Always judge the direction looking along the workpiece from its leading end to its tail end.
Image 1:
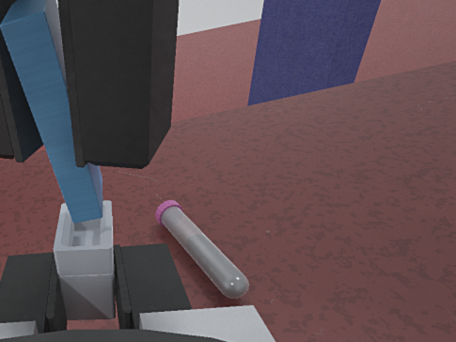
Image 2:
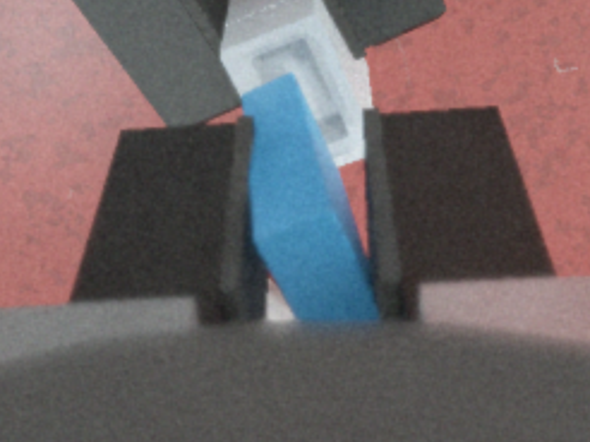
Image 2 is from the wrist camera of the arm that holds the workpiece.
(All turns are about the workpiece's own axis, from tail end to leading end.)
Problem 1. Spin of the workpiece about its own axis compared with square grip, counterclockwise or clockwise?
Clockwise

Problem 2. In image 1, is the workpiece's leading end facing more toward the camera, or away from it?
Away

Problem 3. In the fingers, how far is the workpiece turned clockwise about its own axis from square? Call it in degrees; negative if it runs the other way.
19
